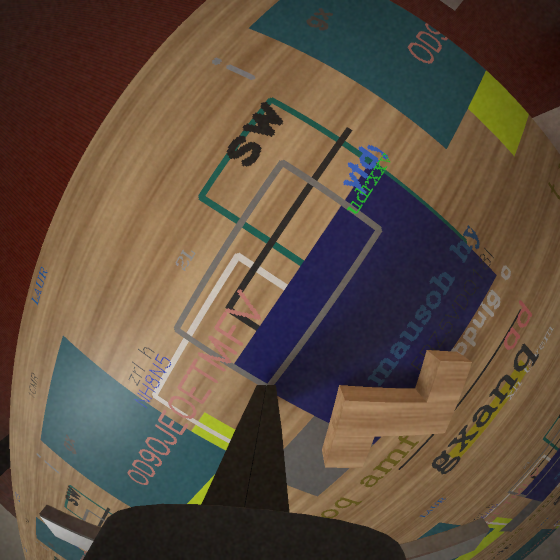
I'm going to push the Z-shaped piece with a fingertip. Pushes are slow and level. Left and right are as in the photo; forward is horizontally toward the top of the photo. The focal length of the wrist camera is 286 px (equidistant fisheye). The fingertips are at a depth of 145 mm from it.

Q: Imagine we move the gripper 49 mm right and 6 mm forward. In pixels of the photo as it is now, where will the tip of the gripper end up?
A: (357, 386)

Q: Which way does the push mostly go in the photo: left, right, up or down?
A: right

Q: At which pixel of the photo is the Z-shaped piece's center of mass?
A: (396, 412)

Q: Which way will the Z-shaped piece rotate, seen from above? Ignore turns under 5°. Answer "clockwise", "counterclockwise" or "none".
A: clockwise
